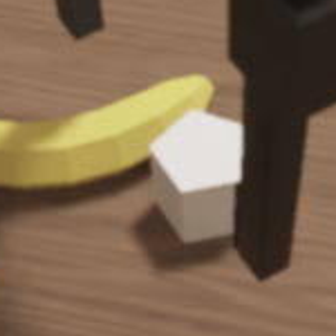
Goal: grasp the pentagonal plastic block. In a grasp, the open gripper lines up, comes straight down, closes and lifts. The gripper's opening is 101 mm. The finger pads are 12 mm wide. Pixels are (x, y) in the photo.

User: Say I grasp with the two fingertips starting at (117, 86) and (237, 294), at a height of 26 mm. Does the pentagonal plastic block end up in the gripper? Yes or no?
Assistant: Yes
